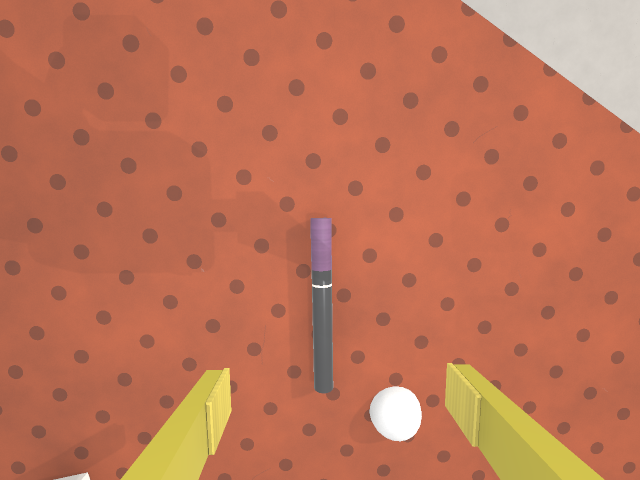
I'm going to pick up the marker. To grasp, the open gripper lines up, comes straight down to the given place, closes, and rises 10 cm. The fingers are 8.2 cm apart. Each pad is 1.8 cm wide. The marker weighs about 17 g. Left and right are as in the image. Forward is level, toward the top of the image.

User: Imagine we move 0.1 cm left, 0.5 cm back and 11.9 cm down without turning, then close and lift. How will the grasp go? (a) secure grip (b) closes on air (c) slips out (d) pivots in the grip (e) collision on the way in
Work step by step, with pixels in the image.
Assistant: Open fingertips: (272, 299) and (374, 297)
Their height above the table: 0.6 cm
Way in: clear.
The fingers overlap it by 1.0 cm from their tips.
Width at the pads: 1.5 cm
Once gripped, the pads press on it head-on.
Weight: about 17 g
Center of mass: (322, 305), 0.5 cm horizontally from the middle of where it's gripped
The pads can hold that.
Answer: a

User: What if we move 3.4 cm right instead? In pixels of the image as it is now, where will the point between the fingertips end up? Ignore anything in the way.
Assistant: (426, 384)

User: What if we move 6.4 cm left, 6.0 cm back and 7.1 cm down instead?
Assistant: (229, 405)
